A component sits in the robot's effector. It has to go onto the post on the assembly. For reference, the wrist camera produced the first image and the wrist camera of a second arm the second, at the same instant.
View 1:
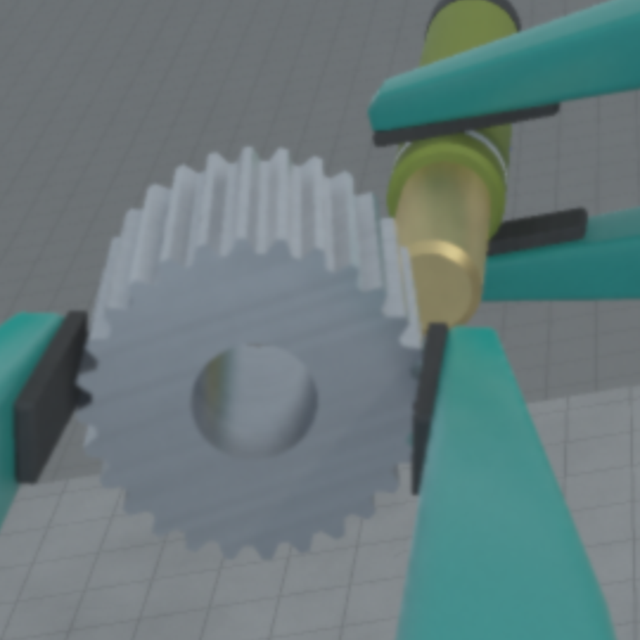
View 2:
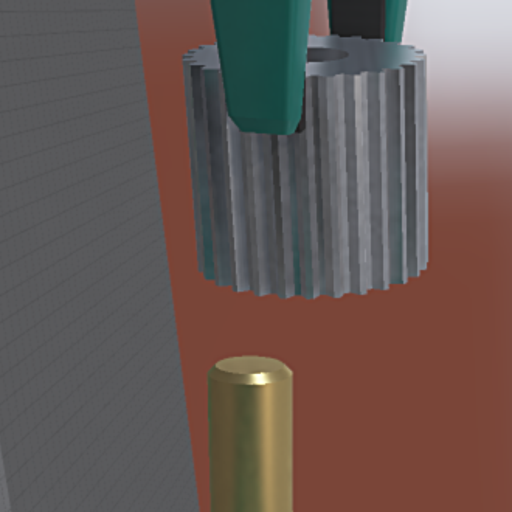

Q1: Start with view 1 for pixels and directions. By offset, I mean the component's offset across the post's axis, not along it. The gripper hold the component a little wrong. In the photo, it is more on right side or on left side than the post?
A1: Left side

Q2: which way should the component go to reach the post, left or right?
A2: right

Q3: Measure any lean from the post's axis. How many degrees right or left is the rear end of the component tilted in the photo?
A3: 6° right.
